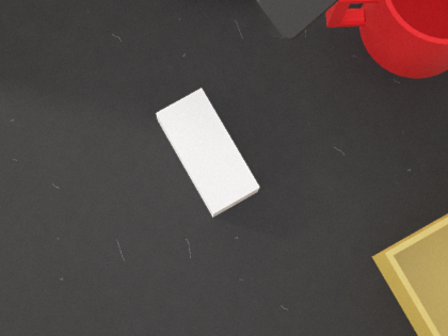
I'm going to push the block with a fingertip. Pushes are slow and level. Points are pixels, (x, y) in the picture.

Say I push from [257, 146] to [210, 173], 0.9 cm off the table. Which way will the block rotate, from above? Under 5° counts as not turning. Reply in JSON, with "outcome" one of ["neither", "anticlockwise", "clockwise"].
{"outcome": "clockwise"}
